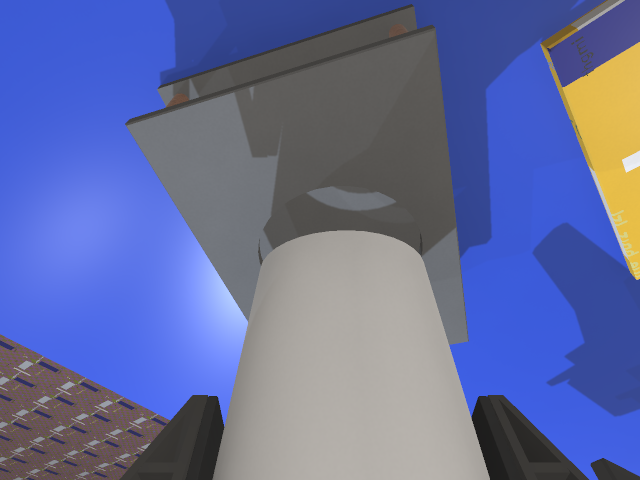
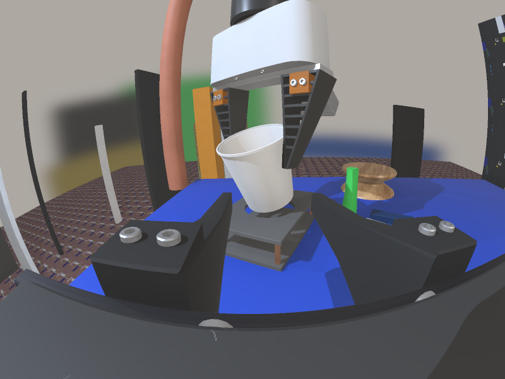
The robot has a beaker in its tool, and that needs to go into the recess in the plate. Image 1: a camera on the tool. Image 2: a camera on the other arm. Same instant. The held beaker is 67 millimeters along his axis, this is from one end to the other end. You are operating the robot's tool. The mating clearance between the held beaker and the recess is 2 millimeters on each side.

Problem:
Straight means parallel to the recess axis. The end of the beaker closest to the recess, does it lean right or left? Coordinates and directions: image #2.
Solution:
It leans right.
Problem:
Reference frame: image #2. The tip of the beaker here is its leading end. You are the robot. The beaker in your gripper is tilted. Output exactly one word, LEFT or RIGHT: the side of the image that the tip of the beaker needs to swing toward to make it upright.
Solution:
LEFT
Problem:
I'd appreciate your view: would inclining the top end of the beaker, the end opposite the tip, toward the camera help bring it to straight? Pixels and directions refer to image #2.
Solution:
No
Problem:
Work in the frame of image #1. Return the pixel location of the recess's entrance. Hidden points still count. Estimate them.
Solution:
(340, 256)
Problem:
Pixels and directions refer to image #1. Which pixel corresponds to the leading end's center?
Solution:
(341, 275)
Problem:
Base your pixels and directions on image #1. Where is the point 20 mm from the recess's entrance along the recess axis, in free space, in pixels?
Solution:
(342, 301)
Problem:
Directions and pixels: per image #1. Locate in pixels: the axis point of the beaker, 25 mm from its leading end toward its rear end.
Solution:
(344, 357)
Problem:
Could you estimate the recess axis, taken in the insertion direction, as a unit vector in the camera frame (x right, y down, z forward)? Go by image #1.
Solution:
[0.00, -0.63, 0.78]
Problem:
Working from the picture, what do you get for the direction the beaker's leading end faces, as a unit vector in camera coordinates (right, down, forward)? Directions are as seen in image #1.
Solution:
[0.00, -0.84, 0.54]
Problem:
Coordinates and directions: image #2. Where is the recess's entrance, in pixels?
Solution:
(269, 206)
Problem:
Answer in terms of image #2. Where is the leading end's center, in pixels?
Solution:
(270, 197)
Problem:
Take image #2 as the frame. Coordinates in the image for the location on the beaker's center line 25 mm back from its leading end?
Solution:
(264, 176)
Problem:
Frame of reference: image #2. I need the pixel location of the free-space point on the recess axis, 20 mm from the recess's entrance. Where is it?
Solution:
(269, 188)
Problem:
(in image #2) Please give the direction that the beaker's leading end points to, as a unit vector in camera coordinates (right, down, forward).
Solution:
[0.28, 0.81, 0.52]
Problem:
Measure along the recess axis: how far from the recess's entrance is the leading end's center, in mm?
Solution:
10.5 mm
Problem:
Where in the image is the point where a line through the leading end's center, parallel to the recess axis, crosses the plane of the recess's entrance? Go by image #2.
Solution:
(270, 206)
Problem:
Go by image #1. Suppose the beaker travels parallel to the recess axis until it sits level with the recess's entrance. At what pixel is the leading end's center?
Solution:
(340, 253)
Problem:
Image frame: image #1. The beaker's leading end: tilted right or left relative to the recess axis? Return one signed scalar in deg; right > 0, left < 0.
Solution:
+1
